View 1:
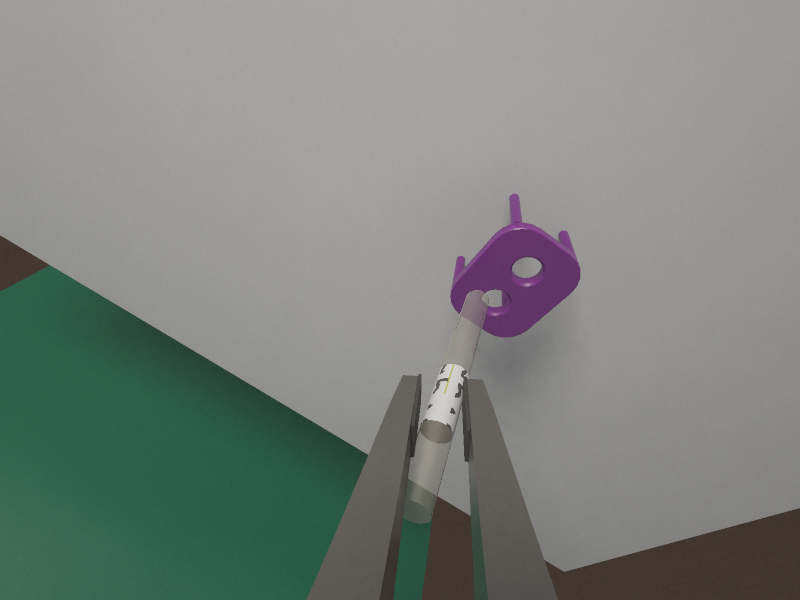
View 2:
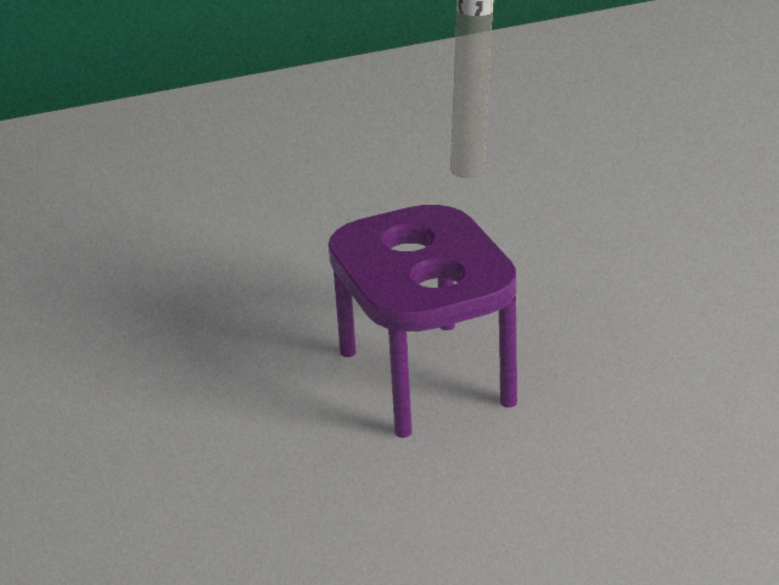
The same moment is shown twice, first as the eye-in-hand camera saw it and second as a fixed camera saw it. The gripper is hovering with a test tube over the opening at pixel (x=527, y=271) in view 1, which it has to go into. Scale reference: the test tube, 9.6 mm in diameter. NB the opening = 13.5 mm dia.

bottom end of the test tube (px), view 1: (477, 298)
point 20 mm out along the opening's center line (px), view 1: (530, 296)
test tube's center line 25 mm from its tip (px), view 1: (466, 334)
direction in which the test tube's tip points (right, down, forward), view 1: [0.31, -0.55, 0.77]
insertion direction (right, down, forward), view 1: [0.19, -0.57, 0.80]
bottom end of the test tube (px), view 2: (467, 172)
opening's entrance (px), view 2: (437, 272)
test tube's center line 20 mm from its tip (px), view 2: (470, 104)
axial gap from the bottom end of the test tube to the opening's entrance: 21.2 mm
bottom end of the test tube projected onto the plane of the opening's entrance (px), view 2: (469, 237)
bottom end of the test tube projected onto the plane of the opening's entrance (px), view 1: (479, 273)
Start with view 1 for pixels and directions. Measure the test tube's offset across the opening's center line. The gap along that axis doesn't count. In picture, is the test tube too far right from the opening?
No
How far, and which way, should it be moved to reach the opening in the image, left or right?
21.0 mm right
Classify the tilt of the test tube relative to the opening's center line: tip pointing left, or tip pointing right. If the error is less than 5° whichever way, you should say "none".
right
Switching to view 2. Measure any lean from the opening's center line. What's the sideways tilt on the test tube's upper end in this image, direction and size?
Right, 4.1°
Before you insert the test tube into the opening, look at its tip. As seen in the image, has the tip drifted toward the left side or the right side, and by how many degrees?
The left side, 4.1 degrees
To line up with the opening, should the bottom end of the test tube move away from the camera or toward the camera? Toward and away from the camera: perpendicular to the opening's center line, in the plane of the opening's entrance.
toward
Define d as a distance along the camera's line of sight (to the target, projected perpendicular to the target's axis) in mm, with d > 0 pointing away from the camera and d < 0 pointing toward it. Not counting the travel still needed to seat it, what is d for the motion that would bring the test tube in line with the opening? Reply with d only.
-18.8
